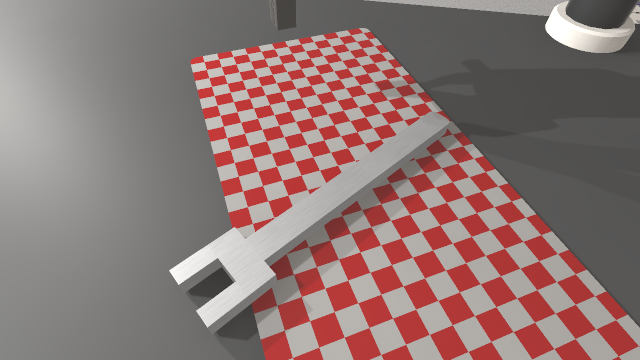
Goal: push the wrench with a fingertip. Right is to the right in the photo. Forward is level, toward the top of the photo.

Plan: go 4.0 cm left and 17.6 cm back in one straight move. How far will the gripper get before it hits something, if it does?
All the way
